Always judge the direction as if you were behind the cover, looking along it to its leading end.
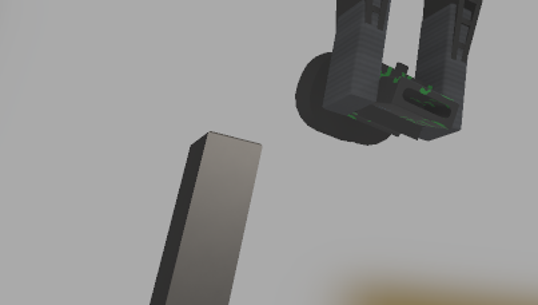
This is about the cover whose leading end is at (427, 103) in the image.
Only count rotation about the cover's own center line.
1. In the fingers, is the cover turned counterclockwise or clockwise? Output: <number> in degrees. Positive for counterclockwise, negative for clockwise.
5
